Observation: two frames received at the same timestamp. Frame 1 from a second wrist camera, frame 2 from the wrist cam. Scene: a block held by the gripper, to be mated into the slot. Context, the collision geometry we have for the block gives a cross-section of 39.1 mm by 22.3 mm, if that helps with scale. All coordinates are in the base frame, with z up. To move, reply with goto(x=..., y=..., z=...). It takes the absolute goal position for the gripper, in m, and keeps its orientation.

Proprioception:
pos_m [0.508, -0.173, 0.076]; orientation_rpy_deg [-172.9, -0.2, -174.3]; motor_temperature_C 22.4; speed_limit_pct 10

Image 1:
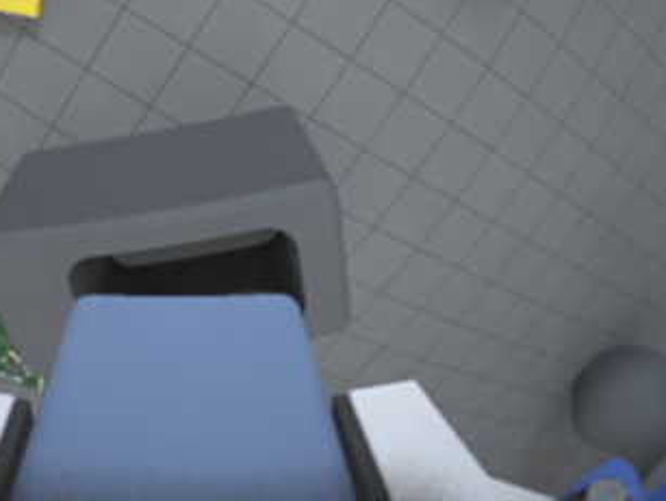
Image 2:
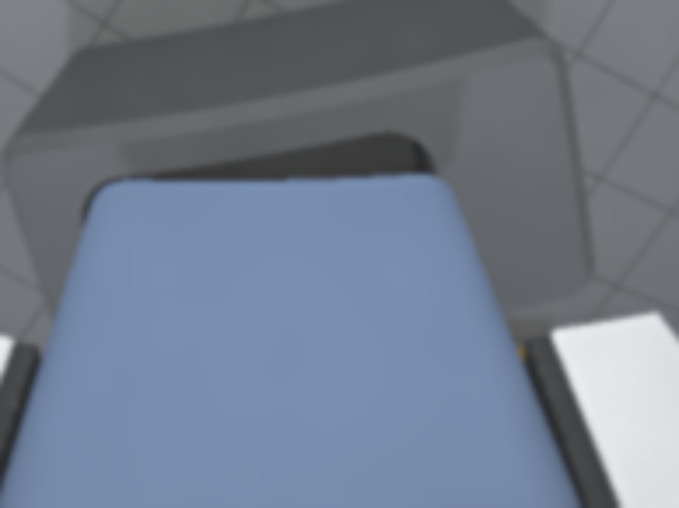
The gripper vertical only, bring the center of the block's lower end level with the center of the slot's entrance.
goto(x=0.508, y=-0.173, z=0.067)
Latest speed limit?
10%
